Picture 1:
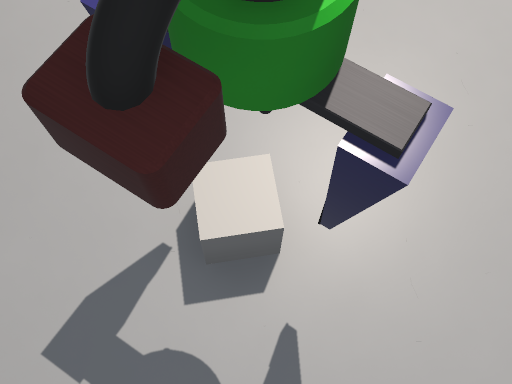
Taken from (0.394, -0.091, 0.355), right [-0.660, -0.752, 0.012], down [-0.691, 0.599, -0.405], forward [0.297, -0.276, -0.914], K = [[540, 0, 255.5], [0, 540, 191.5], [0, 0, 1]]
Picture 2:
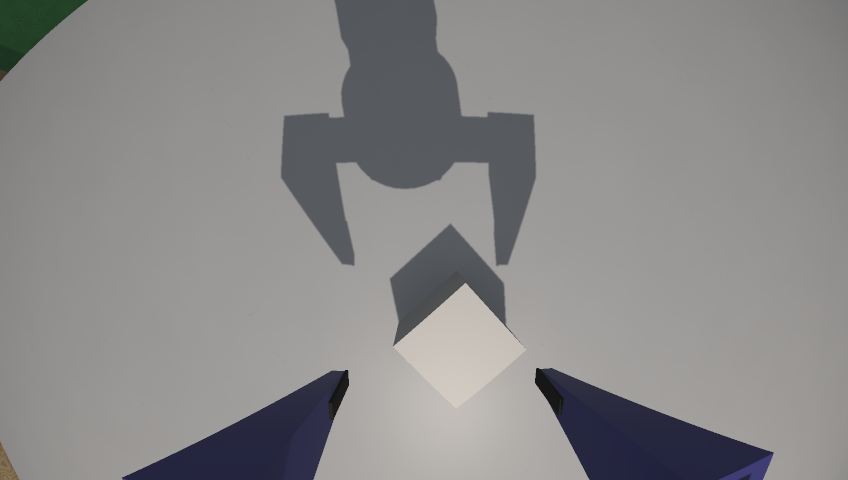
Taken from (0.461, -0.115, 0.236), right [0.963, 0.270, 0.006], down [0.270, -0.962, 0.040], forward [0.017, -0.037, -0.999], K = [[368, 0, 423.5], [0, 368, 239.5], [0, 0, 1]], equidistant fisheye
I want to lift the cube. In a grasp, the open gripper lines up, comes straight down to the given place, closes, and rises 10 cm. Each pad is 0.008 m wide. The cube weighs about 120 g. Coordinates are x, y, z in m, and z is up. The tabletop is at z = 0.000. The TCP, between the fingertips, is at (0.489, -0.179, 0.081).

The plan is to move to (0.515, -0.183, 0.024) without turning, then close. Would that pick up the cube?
No

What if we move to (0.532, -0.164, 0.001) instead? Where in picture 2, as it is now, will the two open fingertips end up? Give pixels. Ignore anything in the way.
(439, 325) and (563, 321)

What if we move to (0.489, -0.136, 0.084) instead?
(369, 291) and (567, 289)

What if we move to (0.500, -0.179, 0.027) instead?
(382, 347) and (525, 344)

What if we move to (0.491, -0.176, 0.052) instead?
(363, 352) and (525, 351)
